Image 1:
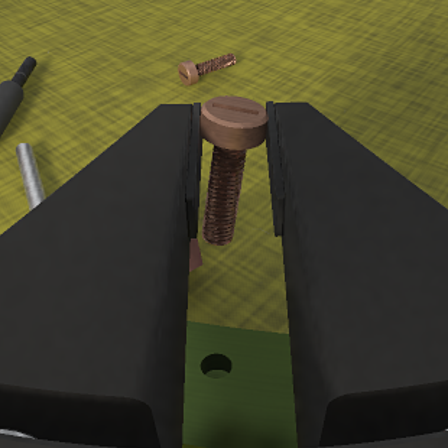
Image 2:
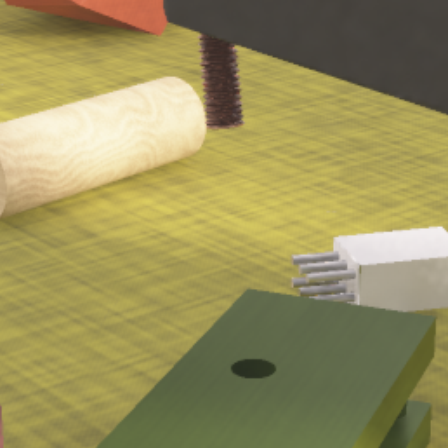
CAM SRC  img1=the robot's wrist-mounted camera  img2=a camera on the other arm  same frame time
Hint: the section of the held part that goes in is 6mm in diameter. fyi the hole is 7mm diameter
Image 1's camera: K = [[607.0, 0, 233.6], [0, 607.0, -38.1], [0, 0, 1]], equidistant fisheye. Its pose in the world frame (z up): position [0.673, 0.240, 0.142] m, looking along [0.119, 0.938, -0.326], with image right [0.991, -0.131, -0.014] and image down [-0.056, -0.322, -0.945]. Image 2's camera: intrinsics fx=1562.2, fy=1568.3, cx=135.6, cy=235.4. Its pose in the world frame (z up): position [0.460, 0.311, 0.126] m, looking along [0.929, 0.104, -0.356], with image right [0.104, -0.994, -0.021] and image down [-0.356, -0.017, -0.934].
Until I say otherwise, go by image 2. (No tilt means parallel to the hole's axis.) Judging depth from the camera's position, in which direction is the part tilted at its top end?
Away from the camera's position

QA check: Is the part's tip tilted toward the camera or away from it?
The tip is tilted 9° toward the camera.

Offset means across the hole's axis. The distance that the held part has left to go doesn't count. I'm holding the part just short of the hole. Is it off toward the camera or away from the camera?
It's off away from the camera.

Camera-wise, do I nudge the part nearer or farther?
nearer

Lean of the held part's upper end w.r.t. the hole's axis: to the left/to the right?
Left

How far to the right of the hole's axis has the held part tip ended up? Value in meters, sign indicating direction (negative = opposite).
-0.0043

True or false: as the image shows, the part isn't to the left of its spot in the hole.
False
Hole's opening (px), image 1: [216, 365]
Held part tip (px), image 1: [217, 236]
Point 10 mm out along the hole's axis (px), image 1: [214, 341]
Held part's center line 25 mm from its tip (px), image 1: [233, 121]
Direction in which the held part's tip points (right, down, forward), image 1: [-0.12, 0.97, 0.21]
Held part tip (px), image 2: [225, 126]
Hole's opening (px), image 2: [253, 368]
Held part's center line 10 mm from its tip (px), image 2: [218, 58]
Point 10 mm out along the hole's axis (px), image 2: [253, 308]
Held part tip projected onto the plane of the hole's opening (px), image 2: [225, 362]
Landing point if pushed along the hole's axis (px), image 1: [222, 349]

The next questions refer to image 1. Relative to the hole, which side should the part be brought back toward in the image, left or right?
Left

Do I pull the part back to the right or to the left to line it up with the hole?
left

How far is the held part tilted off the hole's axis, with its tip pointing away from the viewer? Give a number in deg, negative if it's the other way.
-6

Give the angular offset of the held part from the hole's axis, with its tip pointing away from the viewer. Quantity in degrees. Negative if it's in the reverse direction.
-6
